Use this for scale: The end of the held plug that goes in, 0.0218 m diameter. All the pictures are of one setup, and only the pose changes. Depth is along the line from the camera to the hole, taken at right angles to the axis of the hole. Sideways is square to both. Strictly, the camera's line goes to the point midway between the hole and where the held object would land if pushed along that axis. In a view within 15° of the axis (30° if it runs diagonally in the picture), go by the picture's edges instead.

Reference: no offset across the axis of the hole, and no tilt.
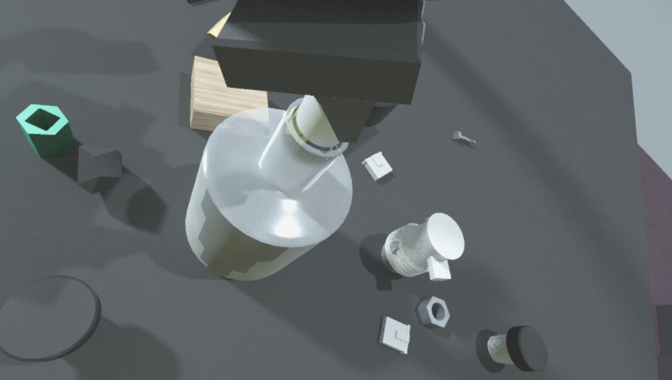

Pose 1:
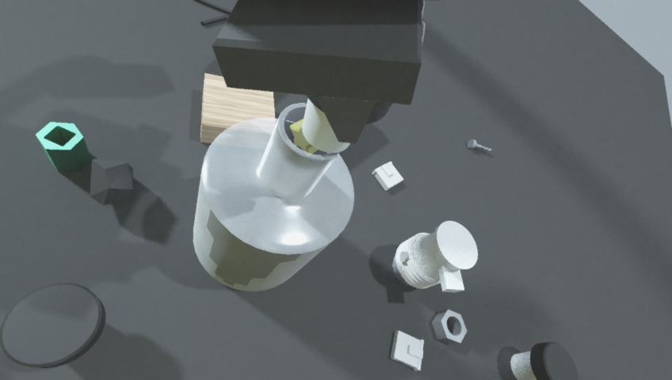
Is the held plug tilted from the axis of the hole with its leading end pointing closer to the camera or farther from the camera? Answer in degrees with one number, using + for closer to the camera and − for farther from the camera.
1

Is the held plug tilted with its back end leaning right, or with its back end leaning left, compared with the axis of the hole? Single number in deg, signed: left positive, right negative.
6
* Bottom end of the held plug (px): (326, 132)
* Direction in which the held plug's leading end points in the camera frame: [-0.31, 0.52, 0.79]

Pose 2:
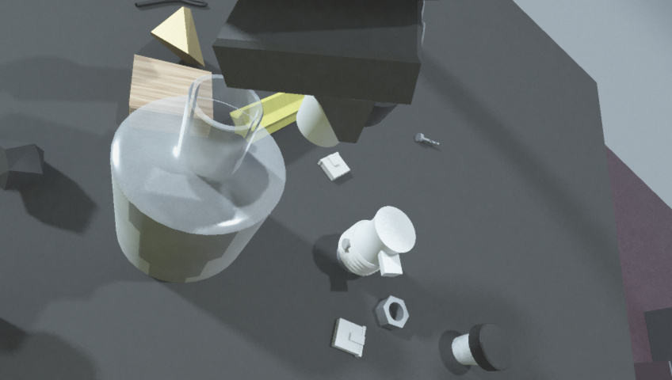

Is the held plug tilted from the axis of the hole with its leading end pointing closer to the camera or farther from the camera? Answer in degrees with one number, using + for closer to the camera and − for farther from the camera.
-4
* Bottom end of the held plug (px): (320, 125)
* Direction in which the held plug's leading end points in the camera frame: [-0.46, 0.42, 0.78]

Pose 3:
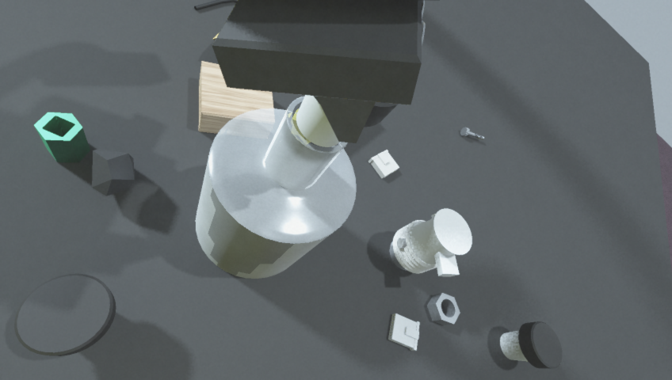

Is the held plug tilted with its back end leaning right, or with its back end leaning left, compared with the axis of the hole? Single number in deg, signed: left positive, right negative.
-2

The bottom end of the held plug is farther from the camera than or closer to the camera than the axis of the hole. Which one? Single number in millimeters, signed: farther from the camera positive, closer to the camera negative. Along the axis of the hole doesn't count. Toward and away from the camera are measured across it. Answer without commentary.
-2.5
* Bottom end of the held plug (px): (320, 125)
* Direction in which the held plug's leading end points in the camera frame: [-0.46, 0.42, 0.78]

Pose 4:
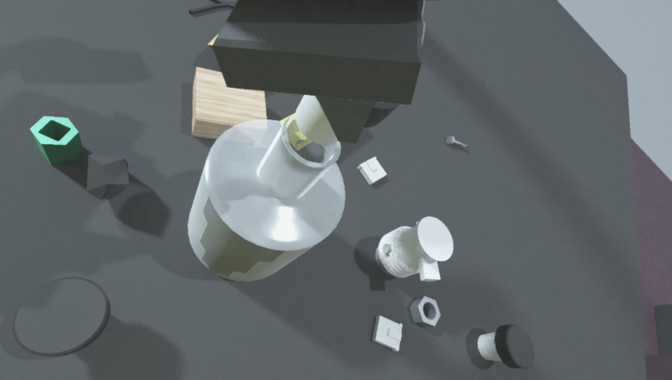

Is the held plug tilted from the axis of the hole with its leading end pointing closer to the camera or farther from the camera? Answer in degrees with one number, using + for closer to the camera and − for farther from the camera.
-1

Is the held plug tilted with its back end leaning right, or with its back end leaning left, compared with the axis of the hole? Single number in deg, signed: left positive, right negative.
-3

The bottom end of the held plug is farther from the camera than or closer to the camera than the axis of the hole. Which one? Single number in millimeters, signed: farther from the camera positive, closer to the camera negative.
-2.3
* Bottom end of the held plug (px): (319, 122)
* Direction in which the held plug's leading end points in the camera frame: [-0.49, 0.38, 0.78]

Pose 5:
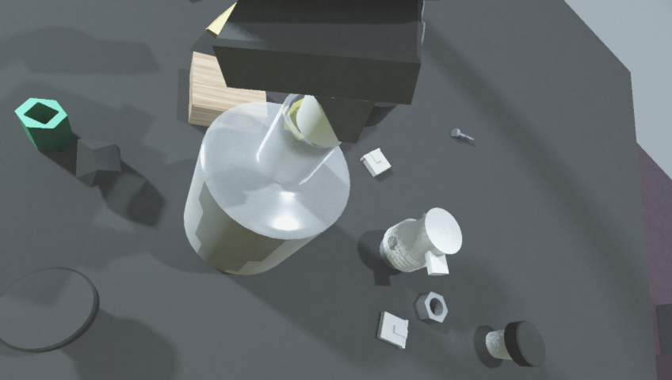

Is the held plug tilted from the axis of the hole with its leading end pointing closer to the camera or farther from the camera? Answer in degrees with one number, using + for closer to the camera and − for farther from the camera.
0

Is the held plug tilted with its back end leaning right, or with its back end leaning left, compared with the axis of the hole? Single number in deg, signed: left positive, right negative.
0

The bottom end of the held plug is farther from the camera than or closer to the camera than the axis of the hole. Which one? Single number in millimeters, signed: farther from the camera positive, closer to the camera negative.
-2.2
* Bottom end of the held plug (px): (320, 125)
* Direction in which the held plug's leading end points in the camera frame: [-0.46, 0.42, 0.78]

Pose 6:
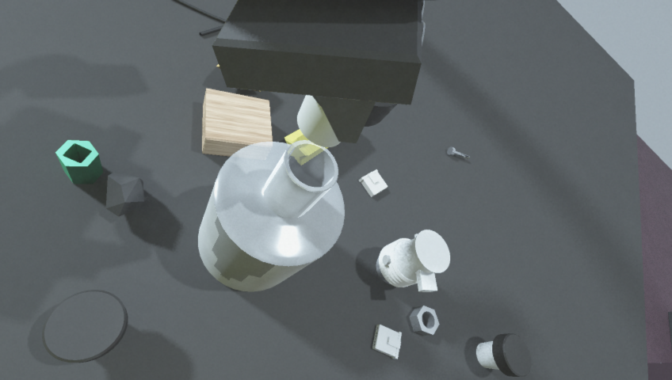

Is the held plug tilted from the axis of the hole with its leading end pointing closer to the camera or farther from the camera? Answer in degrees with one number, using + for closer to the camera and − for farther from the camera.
0
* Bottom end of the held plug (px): (321, 125)
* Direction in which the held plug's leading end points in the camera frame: [-0.44, 0.42, 0.79]

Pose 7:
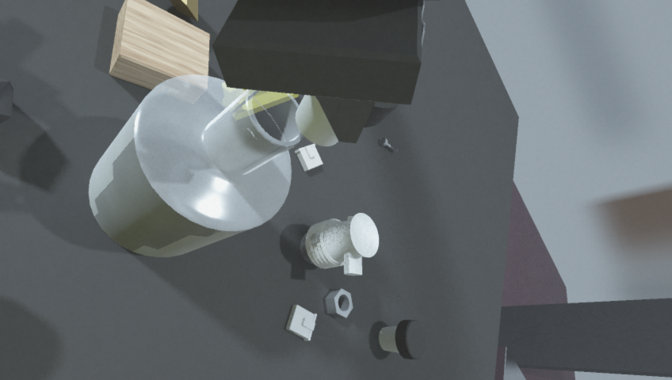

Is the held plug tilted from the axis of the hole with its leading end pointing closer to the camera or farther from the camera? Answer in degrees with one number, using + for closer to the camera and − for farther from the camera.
-8

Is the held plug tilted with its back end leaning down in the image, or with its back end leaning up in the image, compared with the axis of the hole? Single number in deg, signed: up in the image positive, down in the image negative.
14

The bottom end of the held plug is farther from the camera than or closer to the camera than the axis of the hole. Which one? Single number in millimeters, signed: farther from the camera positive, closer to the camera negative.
6.5
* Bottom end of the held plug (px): (319, 124)
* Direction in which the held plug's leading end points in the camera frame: [-0.49, 0.40, 0.77]
